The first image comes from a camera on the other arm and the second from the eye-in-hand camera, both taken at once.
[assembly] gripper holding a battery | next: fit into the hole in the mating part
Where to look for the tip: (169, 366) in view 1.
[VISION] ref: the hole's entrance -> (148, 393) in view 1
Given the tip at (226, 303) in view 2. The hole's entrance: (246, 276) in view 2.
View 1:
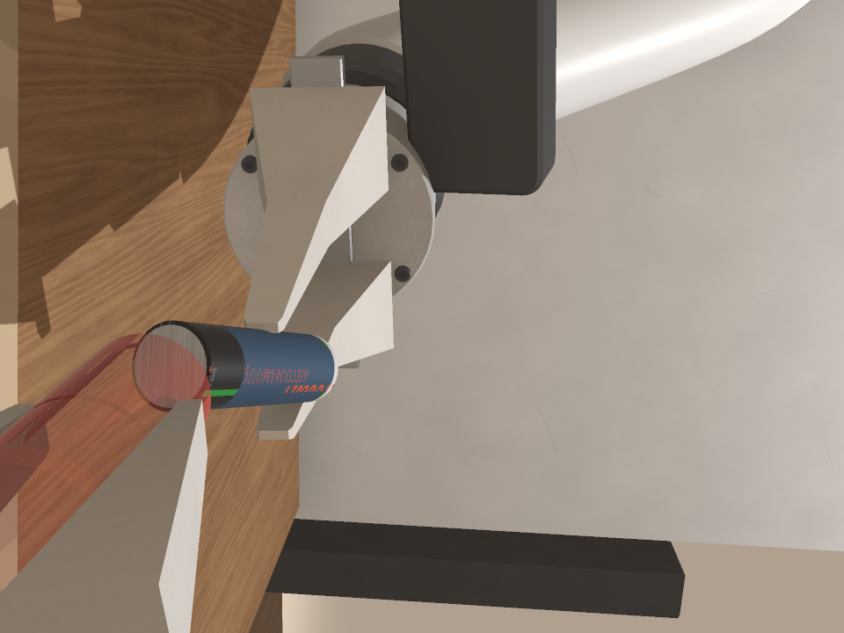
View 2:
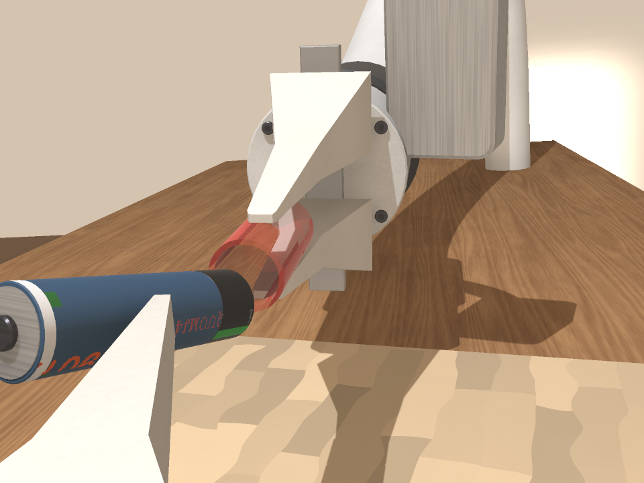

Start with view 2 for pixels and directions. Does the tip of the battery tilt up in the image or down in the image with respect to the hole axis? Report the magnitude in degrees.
16 deg down
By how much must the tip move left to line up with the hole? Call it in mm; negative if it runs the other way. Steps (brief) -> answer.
Tip at (226, 303), hole at (246, 276)
Gap along the axis ≈ 13.4 mm
Pushed straight in, it lands at (244, 279)
Its miss has a component of 2.1 px left
Scale that way ≈ 4.32 px/mm
Offset = 2.1 / 4.32 = 0.5 mm
Final answer: -0.5
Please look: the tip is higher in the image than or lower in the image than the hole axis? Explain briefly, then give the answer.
Tip at (226, 303), hole at (246, 276)
Gap along the axis ≈ 13.4 mm
Pushed straight in, it lands at (244, 279)
Its miss has a component of 3.5 px down in the image
Scale that way ≈ 4.14 px/mm
Offset = 3.5 / 4.14 = 0.8 mm
Final answer: lower
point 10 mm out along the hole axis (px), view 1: (168, 370)
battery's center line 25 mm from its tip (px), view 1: (249, 367)
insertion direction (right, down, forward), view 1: [0.00, 0.27, -0.96]
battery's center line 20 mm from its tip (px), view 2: (158, 312)
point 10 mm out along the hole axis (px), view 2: (233, 293)
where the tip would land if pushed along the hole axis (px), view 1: (142, 397)
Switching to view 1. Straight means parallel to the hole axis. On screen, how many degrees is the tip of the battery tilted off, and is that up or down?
19°, up
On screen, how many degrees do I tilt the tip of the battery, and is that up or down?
19°, down
